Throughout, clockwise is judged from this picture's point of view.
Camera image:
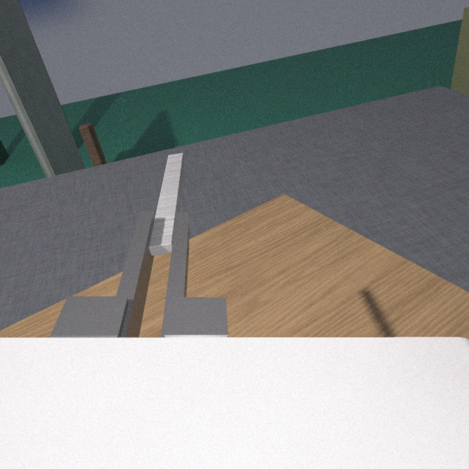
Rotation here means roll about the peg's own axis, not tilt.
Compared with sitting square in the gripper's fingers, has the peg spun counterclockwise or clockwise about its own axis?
counterclockwise
